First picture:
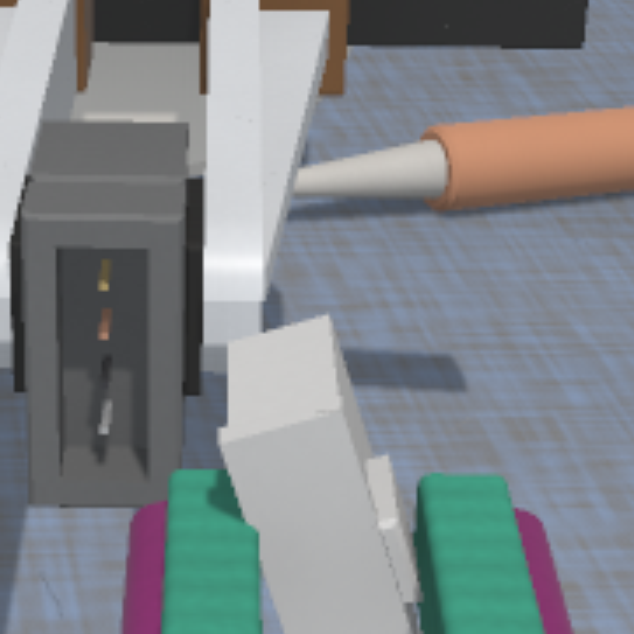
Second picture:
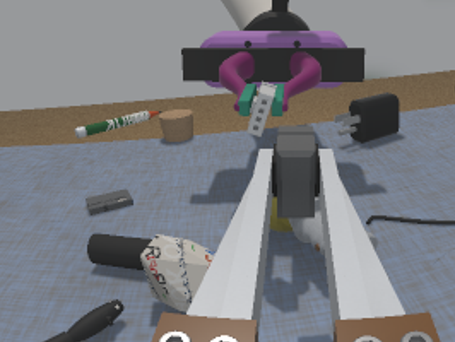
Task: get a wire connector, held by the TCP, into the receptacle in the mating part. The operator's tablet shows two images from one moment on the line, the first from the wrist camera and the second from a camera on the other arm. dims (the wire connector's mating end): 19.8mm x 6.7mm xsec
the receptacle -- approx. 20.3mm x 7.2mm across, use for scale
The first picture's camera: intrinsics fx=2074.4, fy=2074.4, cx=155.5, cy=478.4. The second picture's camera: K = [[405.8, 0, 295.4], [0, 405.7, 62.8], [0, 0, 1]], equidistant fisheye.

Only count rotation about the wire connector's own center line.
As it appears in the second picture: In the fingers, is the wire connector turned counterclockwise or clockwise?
clockwise
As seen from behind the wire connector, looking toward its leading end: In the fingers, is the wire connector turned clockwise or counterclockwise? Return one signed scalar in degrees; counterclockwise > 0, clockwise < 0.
18
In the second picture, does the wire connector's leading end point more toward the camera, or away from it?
toward
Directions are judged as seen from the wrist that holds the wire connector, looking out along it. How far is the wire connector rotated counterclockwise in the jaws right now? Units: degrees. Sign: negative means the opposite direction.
18
